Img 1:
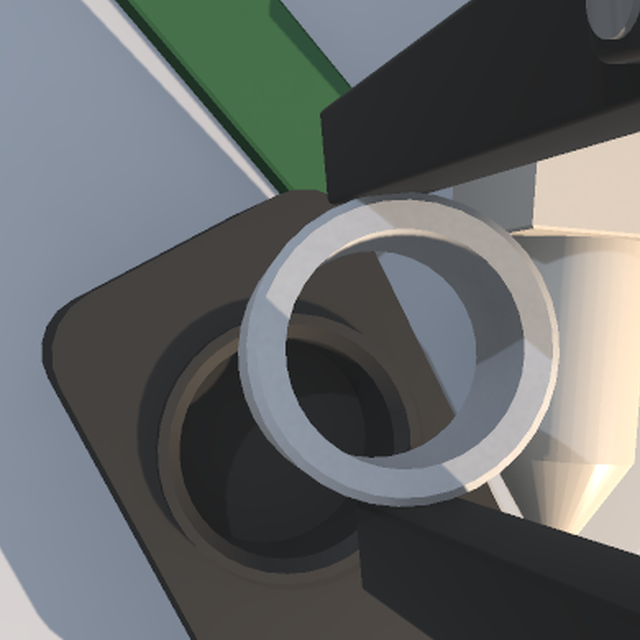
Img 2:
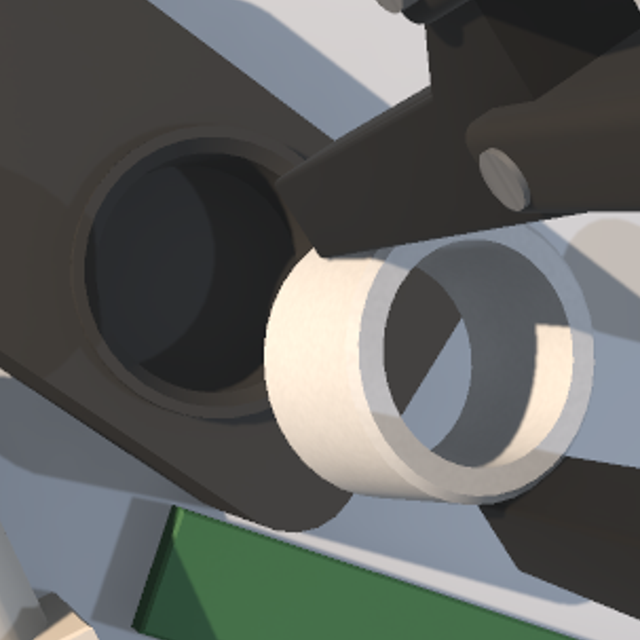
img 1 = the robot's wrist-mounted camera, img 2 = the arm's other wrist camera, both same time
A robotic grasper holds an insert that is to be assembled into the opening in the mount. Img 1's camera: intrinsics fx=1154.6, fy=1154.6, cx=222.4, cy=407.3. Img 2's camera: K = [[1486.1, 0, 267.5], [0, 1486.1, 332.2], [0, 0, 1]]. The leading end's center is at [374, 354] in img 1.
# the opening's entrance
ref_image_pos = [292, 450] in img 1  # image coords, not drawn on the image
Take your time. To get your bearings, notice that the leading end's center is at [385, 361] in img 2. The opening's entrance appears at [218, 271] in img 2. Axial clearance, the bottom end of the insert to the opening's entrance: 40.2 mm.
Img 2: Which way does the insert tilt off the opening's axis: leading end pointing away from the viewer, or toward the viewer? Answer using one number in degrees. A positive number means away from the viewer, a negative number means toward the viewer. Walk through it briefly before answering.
If it were straight, the insert would be seen about 21° from end-on
It's seen about 31° from end-on
Its rear end leans 31 - 21 = 10° away from the viewer, so its leading end points toward the viewer
Answer: -10
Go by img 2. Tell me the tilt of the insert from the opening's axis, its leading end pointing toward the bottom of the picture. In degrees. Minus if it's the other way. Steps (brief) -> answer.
Leading end at [385, 361]
10 mm back along its center line: [435, 357]
If it were straight, that would be at [420, 360]
The difference has a component of 1.7 px toward the top of the picture
At about 9.56 px/mm, that's 1.7 / 9.56 = 0.2 mm
Its rear end leans asin(0.2 / 10) = 1° that way, so its leading end points toward the bottom of the picture
Answer: +1
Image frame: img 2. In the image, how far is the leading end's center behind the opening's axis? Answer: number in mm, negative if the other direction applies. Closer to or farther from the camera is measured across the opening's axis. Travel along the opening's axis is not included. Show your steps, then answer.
Img 2: leading end at [385, 361], opening at [218, 271]
Img 1: leading end at [374, 354], opening at [292, 450]
Let g be the gap along the axis, d the offset away from img 2's camera, and s the offset downward in img 2
s ≈ 13.1 mm
In img 2 it looks 15.7 mm out along the axis: 0.27 g + 0.96 d - 0.12 s = 15.7
In img 1 it looks 4.6 mm out along the axis: 0.28 g - 0.96 d = 4.6
Solving: g = 39.8 mm, d = 6.8 mm
Answer: +6.8
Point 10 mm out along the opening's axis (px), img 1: [311, 457]
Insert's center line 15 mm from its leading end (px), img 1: [399, 350]
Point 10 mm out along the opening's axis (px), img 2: [238, 266]
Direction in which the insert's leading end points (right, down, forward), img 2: [-0.45, 0.06, 0.89]
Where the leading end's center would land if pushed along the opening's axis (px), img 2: [278, 362]
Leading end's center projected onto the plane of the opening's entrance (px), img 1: [282, 348]
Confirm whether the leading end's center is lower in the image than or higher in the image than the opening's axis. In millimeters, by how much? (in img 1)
Higher, 14.0 mm
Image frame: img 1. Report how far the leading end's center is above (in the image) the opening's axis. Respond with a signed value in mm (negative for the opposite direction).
+14.0
